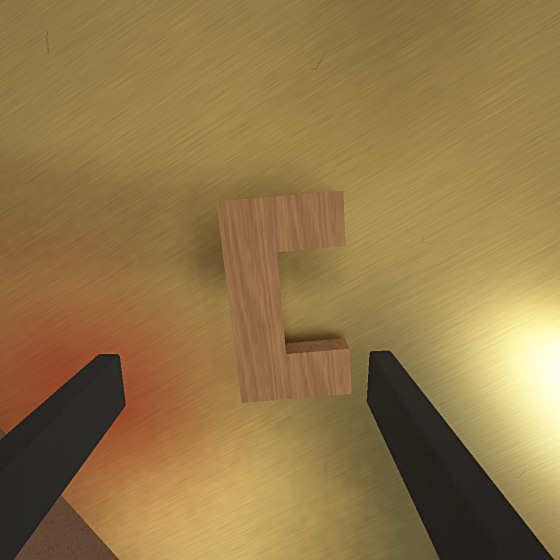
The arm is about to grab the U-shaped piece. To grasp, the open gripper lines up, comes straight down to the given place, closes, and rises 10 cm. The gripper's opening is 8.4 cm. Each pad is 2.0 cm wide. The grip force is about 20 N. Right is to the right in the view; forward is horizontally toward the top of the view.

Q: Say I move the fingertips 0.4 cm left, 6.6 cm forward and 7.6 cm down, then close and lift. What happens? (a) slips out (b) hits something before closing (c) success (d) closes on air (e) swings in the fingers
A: b

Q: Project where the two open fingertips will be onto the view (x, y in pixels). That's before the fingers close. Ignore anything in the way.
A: (166, 189) and (326, 188)
